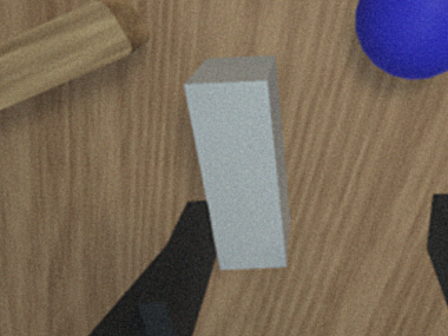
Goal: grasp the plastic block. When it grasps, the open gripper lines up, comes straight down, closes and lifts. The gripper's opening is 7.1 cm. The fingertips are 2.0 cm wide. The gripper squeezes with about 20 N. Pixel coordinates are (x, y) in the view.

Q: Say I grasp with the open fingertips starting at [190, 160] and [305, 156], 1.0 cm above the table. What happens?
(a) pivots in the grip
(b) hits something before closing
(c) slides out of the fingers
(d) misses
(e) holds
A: e
